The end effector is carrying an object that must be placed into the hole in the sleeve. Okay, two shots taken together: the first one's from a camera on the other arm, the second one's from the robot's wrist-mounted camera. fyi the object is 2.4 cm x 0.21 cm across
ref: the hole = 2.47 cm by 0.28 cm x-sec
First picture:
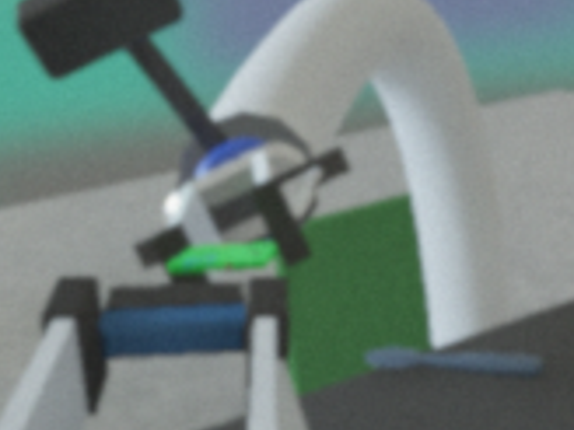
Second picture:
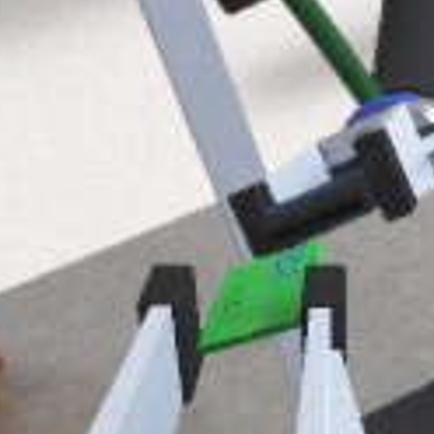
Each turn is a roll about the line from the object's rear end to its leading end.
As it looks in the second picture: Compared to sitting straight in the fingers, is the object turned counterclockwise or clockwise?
counterclockwise
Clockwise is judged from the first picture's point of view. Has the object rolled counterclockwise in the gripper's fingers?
no
